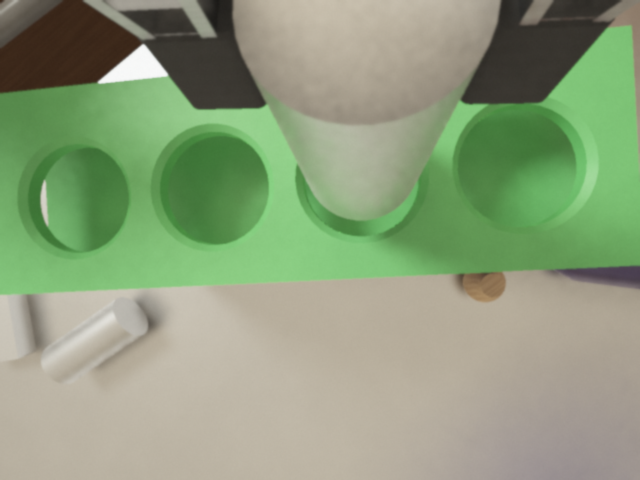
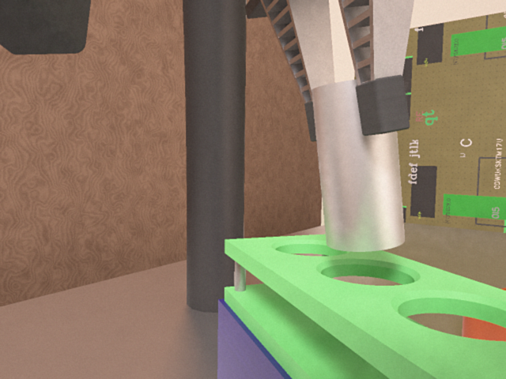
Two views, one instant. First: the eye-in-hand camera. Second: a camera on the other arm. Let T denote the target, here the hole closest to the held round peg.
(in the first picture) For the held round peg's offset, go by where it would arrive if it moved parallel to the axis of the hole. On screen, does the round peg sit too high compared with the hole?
Yes
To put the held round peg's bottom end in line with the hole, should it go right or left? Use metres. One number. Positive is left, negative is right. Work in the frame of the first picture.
0.0001
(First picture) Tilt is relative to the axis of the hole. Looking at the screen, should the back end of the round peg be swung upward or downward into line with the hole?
downward
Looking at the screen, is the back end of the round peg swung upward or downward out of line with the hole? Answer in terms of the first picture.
upward
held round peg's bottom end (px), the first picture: [361, 165]
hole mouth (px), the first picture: [361, 176]
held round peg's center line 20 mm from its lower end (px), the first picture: [361, 128]
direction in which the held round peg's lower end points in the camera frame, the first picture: [0.10, 0.12, 0.99]
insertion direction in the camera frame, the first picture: [0.11, -0.01, 0.99]
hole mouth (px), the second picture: [366, 270]
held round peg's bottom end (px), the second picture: [364, 241]
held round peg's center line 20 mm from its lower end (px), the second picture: [359, 179]
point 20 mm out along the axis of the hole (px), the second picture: [368, 209]
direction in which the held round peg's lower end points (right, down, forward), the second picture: [0.11, 0.99, 0.11]
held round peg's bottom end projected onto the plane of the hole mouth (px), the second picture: [363, 270]
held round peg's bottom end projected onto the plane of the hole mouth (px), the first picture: [361, 172]
